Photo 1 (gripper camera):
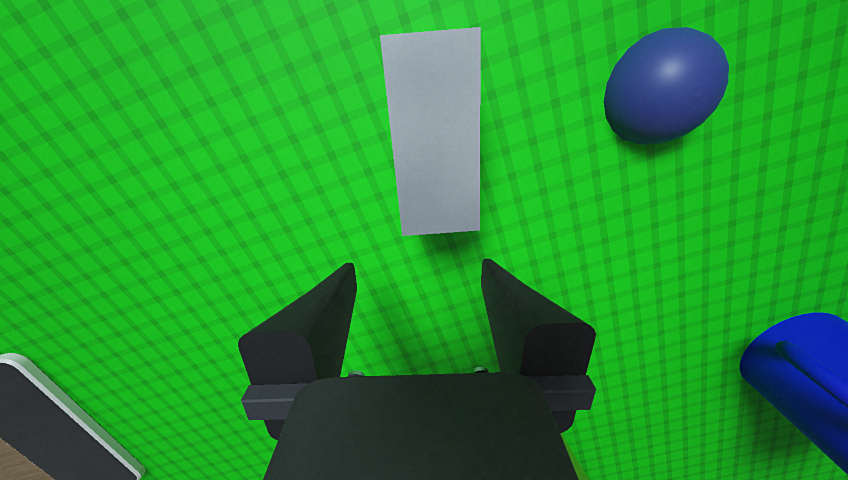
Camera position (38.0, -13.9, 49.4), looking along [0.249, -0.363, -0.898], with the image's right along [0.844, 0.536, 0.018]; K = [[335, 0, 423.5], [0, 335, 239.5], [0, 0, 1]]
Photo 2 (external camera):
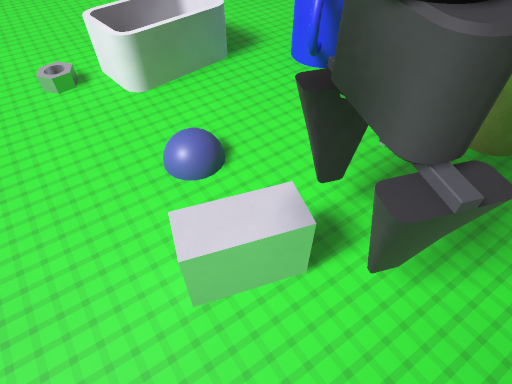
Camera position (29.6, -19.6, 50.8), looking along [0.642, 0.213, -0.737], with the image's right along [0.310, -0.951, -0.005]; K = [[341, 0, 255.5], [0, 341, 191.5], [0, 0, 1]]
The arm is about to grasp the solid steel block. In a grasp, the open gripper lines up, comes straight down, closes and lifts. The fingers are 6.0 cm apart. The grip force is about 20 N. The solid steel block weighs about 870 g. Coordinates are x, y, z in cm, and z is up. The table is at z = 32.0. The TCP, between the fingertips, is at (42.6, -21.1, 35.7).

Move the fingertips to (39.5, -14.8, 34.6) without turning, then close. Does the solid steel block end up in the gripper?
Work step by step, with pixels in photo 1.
Open fingertips: (365, 119) and (509, 115)
Their height above the table: 2.6 cm
Way in: clear.
The fingers overlap it by 2.4 cm from their tips.
Width at the pads: 3.2 cm
Once gripped, the pads press on it head-on.
Weight: about 870 g
Center of mass: (433, 134), 0.7 cm horizontally from the middle of where it's gripped
The pads can hold that.
Answer: Yes.
